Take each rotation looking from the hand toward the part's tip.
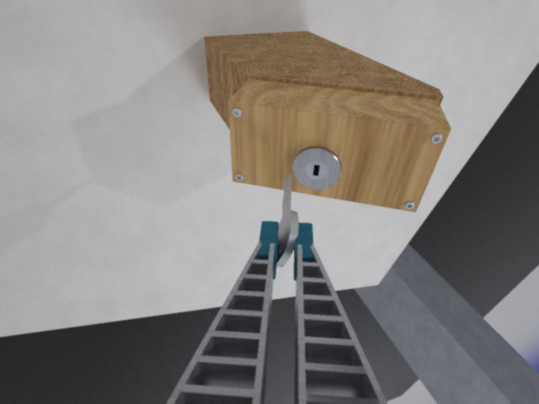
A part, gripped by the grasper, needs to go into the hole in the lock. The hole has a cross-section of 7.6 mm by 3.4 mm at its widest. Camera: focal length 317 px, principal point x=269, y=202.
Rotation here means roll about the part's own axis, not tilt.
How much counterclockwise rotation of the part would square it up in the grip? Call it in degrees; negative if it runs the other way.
+19
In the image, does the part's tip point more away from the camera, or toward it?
Away
